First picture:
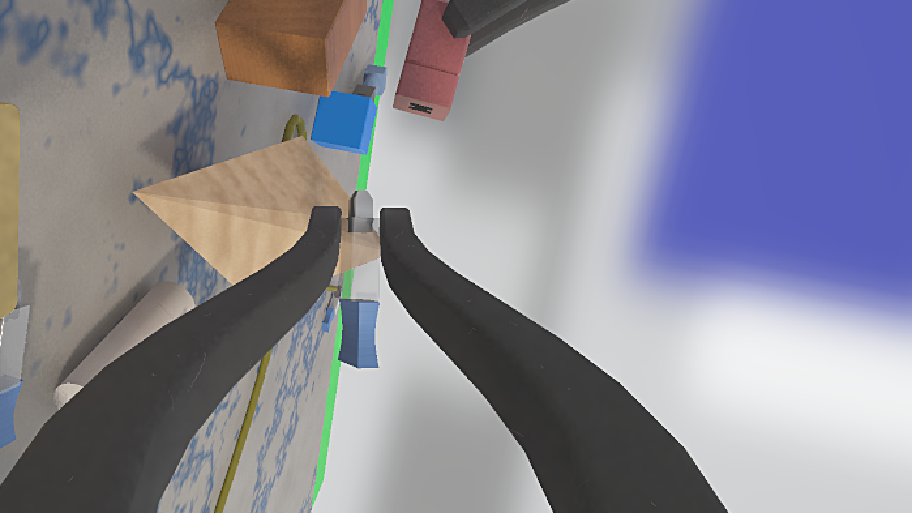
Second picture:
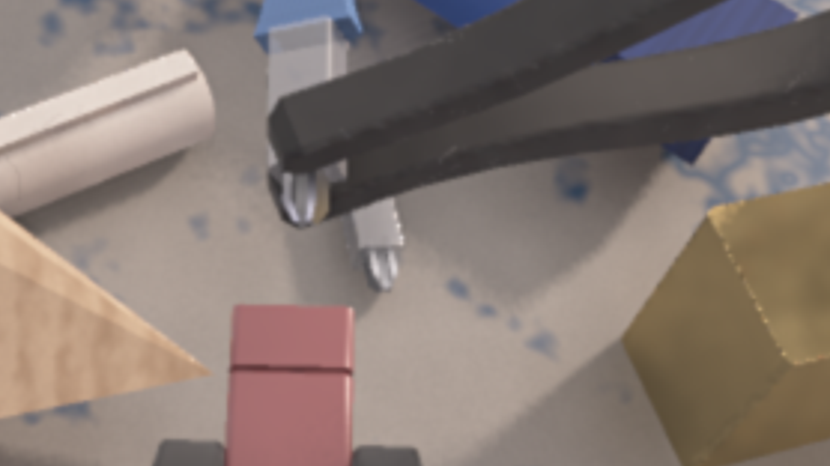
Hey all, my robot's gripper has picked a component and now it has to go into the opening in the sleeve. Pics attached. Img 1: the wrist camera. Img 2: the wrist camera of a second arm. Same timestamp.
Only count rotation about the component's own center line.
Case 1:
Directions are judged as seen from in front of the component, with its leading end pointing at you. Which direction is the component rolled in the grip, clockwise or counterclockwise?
counterclockwise

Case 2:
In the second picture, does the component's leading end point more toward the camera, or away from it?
toward

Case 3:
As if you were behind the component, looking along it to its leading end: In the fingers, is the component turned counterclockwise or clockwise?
clockwise

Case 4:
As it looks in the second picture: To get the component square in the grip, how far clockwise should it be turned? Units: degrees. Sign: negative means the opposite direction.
22

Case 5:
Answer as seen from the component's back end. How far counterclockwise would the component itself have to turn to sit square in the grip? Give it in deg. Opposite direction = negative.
22
